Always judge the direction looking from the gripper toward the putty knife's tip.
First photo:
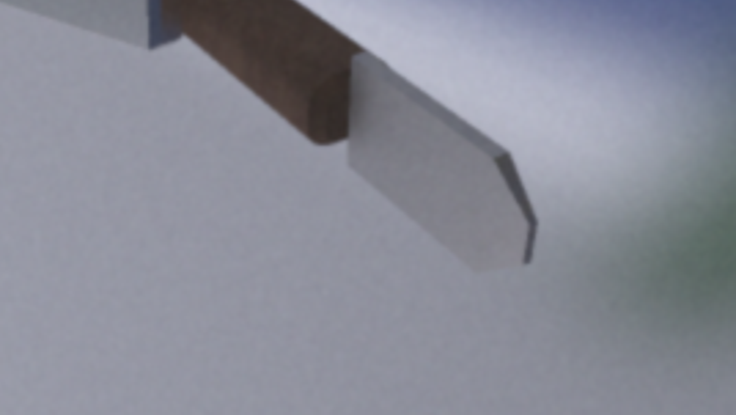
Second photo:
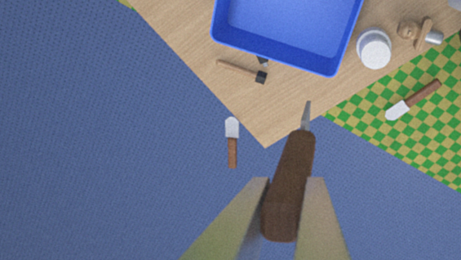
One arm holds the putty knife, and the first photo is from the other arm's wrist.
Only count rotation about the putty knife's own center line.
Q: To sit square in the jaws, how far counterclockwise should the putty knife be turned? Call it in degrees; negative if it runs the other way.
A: 5

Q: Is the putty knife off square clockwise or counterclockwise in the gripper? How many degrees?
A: Clockwise, 5 degrees
